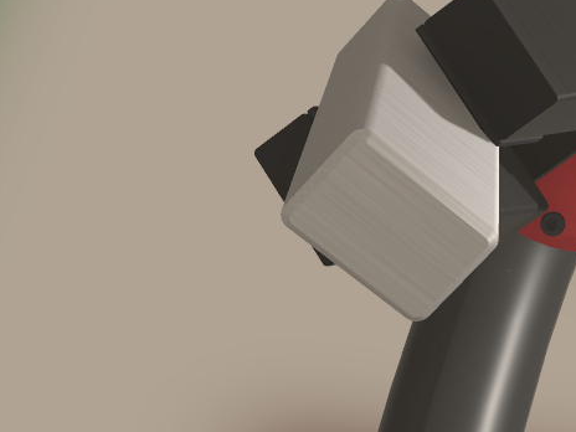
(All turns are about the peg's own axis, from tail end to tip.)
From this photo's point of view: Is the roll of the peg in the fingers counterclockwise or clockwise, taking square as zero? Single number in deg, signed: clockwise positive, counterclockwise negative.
-10
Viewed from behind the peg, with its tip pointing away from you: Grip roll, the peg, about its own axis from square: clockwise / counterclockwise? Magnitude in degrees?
10° clockwise
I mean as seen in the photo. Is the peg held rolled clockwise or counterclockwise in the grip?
counterclockwise
